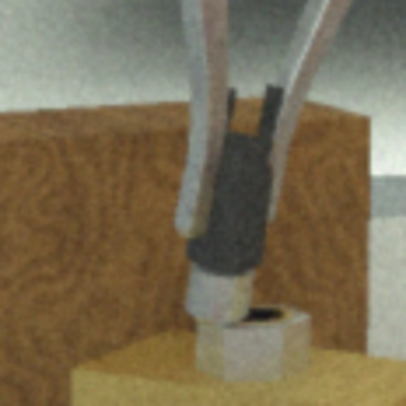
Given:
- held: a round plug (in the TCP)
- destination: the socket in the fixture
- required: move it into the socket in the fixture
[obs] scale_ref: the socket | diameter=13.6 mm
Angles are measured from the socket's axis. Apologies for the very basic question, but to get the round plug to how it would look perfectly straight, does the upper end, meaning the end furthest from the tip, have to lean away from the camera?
Yes
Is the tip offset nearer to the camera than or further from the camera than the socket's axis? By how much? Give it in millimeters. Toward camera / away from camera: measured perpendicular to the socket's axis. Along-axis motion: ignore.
Hard to tell from this view: probably between 16 mm nearer and 2 mm nearer. A closer look or another angle would help.
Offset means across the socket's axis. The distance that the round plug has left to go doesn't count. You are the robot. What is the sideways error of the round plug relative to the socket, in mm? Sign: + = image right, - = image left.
-8 mm
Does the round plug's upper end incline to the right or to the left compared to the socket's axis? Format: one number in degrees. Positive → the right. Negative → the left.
7
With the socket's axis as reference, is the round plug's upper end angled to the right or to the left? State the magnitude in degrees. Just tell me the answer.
Right, 7 degrees
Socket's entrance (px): [253, 315]
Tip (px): [215, 318]
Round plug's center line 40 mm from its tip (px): [239, 141]
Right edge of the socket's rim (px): [284, 314]
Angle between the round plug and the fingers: 9 degrees
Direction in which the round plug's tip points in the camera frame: [-0.16, 0.97, 0.20]
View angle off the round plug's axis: 68 degrees
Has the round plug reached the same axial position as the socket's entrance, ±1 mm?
Yes
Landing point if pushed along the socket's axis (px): [215, 322]
